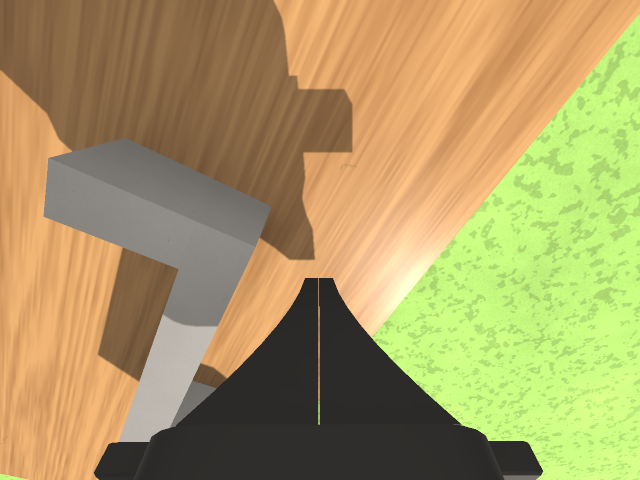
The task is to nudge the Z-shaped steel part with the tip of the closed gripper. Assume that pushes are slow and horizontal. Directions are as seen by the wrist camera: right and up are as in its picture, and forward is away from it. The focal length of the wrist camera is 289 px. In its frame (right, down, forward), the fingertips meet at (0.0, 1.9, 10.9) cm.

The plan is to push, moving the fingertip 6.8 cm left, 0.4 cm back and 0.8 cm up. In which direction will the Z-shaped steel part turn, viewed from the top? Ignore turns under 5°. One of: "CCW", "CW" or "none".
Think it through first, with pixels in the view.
The push goes from (318, 289) to (131, 269).
In the view, it goes mostly left.
The center of mass is at (186, 340). Projected to the push's height, it's at (188, 335).
The push's line passes above the center of mass.
Pushing left, above the center of mass, turns it counterclockwise.
Answer: CCW
